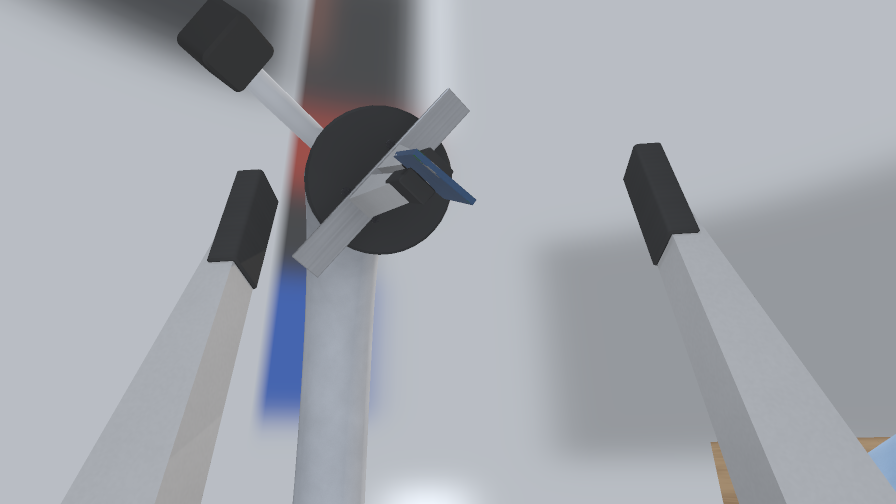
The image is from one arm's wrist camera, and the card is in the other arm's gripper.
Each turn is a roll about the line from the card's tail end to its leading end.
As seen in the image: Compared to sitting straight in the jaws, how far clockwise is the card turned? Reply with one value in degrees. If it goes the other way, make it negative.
-5
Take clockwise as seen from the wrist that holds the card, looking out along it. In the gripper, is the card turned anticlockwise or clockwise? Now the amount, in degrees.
clockwise, 5 degrees
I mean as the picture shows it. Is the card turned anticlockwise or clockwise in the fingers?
anticlockwise
